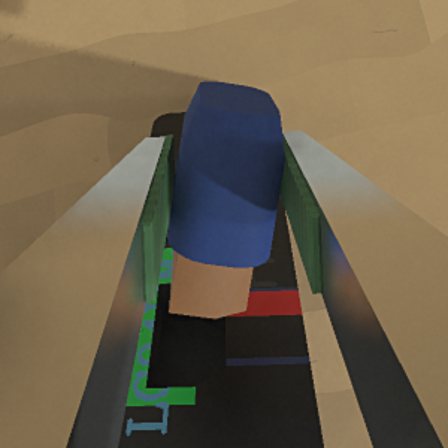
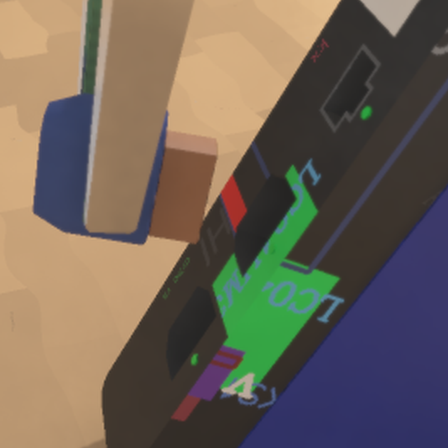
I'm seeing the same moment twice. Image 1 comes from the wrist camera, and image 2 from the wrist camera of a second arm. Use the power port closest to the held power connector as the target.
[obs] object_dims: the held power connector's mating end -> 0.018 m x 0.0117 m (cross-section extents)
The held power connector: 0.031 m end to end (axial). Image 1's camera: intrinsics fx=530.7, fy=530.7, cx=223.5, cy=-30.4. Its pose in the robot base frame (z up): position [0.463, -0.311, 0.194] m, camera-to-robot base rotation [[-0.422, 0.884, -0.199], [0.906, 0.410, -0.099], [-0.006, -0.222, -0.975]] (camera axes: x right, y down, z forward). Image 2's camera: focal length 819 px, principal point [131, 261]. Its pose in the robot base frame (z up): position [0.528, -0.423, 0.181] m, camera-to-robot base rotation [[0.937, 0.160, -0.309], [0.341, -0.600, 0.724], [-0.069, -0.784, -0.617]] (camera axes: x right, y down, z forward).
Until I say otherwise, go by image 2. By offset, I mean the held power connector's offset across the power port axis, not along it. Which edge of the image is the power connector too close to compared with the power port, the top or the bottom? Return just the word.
top
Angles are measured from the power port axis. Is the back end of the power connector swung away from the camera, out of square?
Yes
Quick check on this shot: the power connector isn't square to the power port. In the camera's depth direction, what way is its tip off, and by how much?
Toward the camera, 18°
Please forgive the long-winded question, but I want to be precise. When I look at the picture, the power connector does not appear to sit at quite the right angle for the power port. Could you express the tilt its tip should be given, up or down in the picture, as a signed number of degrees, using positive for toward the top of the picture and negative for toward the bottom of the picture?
-11°
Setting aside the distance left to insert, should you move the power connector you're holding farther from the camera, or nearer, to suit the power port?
Nearer
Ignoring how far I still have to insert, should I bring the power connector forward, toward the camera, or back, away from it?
I should bring it forward.
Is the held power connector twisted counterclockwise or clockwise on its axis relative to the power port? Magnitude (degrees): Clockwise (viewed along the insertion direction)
Counterclockwise, 2°
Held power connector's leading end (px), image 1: [206, 282]
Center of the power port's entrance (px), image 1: [189, 330]
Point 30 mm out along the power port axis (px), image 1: [180, 183]
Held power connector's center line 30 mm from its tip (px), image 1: [236, 100]
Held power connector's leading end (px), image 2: [207, 186]
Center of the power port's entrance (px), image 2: [260, 220]
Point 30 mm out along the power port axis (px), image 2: [115, 167]
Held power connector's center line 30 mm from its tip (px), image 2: [45, 159]
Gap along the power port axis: 11.4 mm
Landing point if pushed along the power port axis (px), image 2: [259, 205]
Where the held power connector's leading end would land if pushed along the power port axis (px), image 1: [209, 335]
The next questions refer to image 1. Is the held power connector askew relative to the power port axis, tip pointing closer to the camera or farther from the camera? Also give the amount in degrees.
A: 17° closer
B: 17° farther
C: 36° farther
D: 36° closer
A
